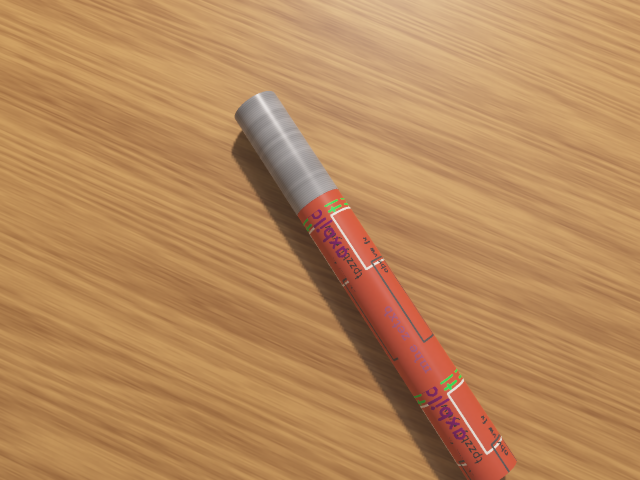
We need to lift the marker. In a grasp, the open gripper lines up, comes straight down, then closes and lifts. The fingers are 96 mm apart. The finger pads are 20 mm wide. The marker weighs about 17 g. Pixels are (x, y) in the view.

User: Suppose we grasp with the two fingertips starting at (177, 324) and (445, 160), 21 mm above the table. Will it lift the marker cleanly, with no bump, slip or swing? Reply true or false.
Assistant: false
